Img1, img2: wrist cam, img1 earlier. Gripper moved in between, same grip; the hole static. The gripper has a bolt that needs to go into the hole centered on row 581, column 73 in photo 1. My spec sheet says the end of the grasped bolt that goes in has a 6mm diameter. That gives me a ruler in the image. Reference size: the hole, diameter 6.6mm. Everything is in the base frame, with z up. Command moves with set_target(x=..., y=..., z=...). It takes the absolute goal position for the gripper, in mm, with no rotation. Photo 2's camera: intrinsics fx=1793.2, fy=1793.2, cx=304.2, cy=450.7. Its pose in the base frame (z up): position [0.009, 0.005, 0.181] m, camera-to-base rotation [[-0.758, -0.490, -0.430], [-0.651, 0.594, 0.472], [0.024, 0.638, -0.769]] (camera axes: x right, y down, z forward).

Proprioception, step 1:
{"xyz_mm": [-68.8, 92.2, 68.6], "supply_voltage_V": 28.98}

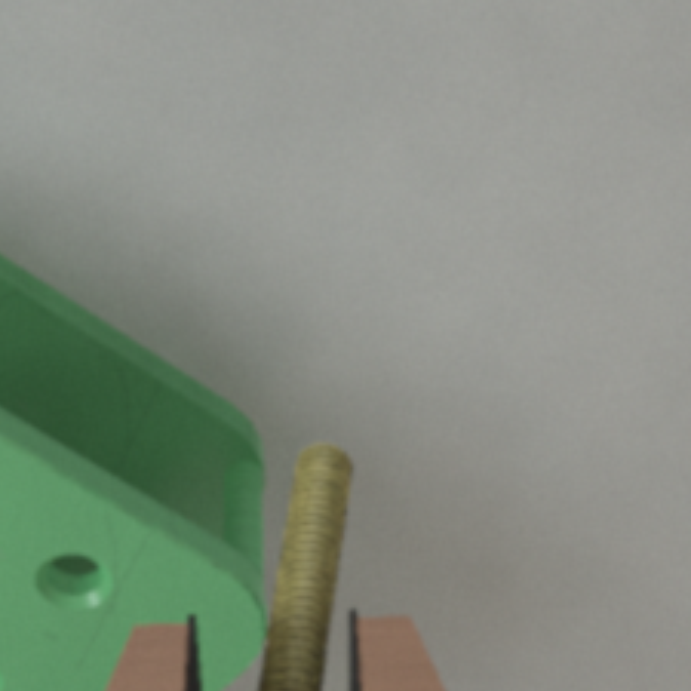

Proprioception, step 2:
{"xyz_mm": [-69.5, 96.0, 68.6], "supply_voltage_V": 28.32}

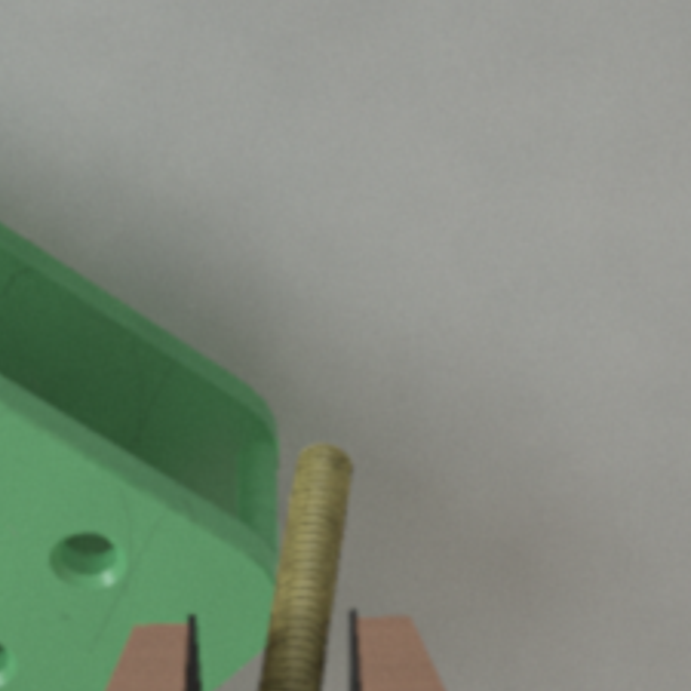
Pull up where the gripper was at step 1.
[-68.8, 92.2, 68.6]
